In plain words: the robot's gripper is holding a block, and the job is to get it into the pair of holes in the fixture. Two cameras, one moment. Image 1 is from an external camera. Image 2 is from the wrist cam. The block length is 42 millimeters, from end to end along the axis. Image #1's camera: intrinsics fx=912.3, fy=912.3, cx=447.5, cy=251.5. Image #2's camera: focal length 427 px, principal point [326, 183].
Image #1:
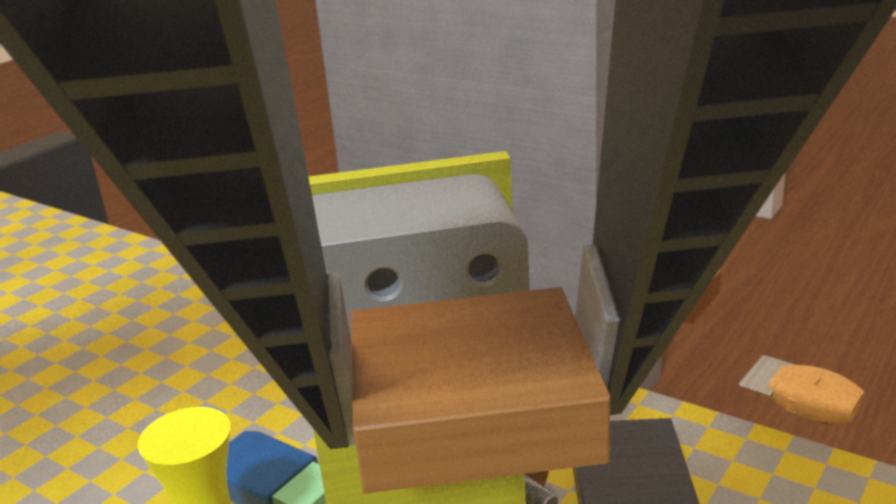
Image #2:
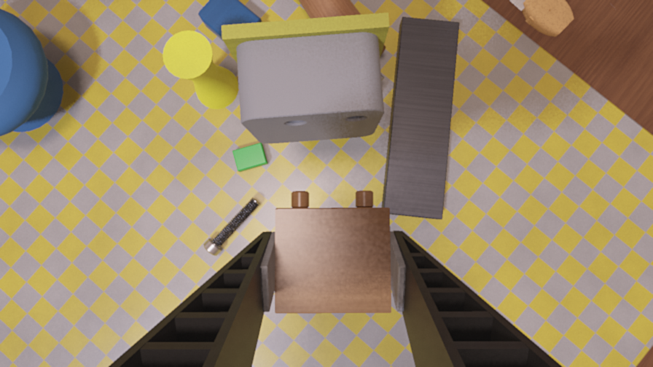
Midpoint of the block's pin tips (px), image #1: [455, 311]
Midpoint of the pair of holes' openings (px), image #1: [434, 276]
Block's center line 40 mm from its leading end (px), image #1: [483, 438]
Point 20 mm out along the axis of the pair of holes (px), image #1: [449, 321]
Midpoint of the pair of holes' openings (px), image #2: [325, 120]
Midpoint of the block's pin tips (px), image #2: [332, 191]
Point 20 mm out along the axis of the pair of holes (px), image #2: [329, 172]
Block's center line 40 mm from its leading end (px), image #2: [333, 302]
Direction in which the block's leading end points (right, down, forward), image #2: [-0.01, -1.00, 0.07]
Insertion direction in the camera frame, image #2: [-0.07, -0.99, 0.08]
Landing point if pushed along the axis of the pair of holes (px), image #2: [326, 116]
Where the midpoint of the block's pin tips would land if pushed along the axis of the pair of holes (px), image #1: [434, 250]

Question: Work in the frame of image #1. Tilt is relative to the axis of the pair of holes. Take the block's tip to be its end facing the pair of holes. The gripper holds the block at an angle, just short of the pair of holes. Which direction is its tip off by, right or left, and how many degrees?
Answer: Right, 3.8 degrees

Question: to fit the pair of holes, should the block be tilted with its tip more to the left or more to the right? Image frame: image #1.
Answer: left

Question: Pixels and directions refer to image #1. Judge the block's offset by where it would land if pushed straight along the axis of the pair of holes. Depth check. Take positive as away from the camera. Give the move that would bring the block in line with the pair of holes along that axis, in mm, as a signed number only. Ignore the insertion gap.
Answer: +6.4

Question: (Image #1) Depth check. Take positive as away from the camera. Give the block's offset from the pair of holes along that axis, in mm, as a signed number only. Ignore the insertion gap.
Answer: -6.4

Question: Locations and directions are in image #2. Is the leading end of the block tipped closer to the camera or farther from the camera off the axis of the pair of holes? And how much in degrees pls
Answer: Closer, 0.3°
